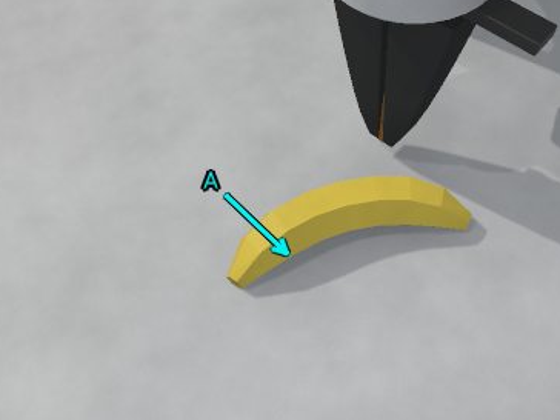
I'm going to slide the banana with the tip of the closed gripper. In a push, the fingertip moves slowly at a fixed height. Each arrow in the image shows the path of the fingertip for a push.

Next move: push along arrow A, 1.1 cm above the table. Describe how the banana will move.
It slides, and turns counterclockwise by about 25° (seen from above).
